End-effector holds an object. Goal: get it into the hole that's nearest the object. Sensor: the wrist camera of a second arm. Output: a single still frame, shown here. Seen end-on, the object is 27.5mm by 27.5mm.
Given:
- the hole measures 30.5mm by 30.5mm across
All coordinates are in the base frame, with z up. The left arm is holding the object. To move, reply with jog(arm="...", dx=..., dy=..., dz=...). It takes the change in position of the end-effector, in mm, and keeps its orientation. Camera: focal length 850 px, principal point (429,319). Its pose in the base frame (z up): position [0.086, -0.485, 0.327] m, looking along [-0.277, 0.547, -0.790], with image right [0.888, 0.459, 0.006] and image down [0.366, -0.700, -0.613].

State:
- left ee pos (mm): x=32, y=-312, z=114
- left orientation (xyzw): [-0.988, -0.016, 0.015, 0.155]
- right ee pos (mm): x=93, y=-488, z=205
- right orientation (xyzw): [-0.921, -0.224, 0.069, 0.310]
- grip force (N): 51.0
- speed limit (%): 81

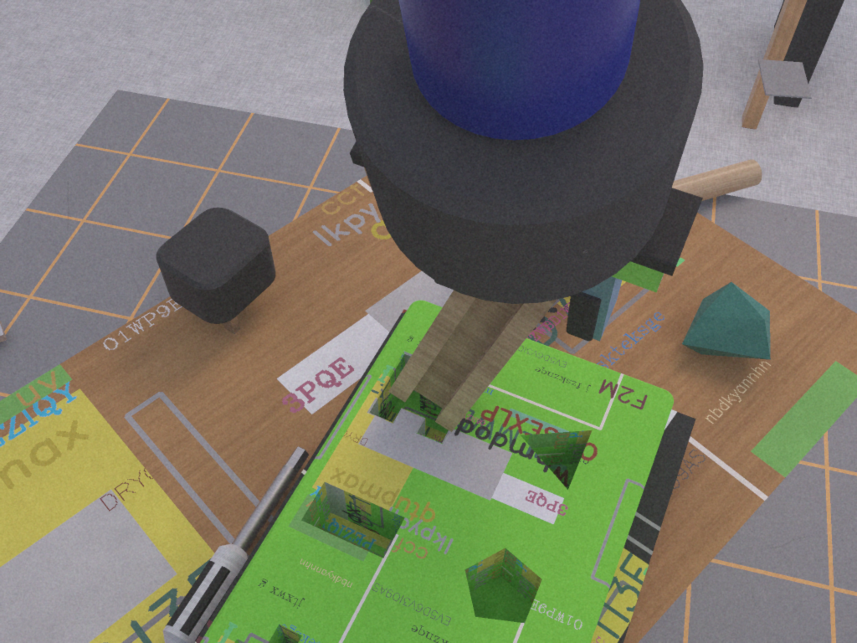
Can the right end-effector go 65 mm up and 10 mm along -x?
jog(arm="right", dx=-10, dy=0, dz=65)
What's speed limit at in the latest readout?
81%
